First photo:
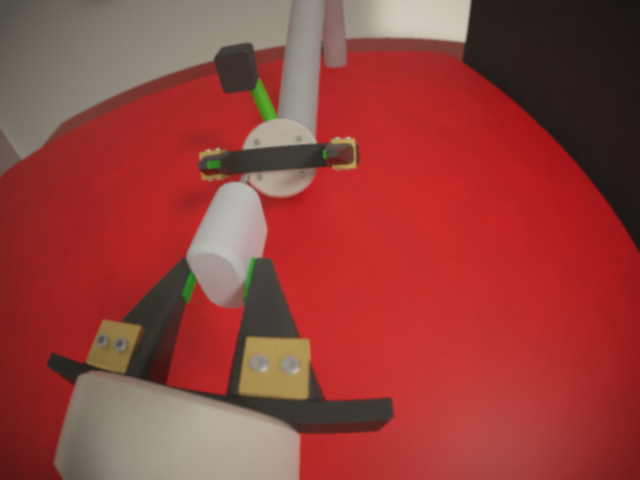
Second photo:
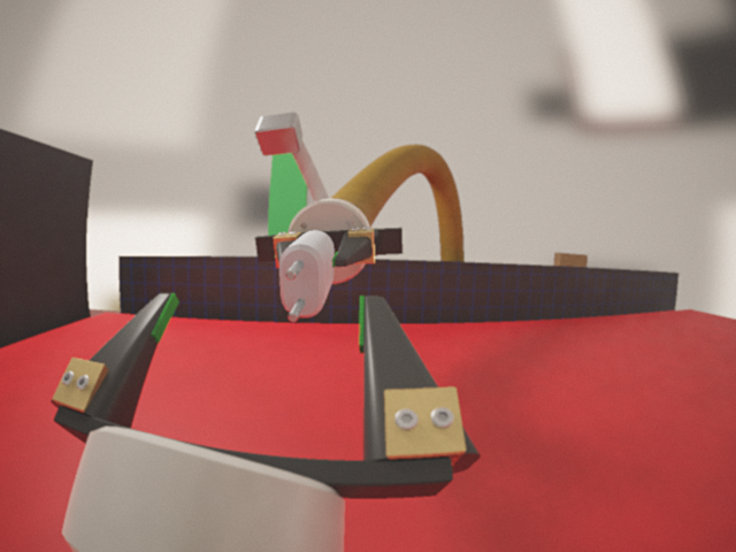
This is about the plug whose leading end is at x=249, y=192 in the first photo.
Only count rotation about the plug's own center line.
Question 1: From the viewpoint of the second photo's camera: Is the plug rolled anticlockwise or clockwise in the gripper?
Clockwise
